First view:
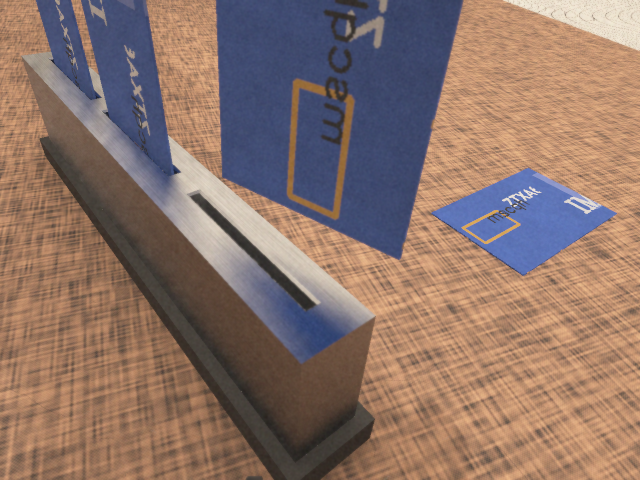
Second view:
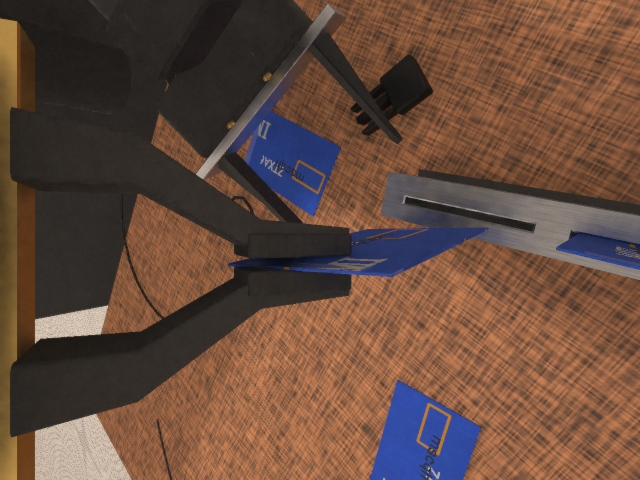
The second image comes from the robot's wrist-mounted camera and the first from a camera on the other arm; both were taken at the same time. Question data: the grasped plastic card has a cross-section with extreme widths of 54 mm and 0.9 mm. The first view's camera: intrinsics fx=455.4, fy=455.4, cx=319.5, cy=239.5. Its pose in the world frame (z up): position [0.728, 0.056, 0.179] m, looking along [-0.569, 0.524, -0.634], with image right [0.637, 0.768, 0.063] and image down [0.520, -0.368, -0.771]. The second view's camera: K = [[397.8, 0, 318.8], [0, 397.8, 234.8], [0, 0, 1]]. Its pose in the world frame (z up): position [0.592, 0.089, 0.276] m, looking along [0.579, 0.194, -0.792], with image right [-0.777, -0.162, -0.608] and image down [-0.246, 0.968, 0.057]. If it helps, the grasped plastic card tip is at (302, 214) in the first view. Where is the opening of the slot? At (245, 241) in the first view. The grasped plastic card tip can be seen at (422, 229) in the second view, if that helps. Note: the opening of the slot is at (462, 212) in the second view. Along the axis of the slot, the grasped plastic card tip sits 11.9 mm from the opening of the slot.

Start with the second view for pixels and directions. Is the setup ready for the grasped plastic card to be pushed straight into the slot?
No. Swing the grasped plastic card's rear end 4 deg toward the top of the picture, pivoting on its tip. Twist it 14 deg clockwise, as seen from its rear end. Move the grasped plastic card 5.8 mm toward the top of the picture and 13.9 mm to the near side. Then guide it straight in.
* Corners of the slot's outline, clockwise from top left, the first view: (189, 194), (198, 191), (316, 302), (306, 308)
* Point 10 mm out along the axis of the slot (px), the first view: (243, 210)
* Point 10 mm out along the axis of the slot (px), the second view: (455, 212)
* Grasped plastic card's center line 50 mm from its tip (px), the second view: (365, 247)
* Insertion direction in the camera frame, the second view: [0.61, -0.06, 0.79]
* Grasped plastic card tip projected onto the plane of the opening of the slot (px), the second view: (433, 228)
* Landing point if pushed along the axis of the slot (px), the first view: (300, 250)
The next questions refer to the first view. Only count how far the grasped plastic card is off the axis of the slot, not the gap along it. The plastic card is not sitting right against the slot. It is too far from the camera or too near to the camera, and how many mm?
Too near to the camera, by 3.9 mm.
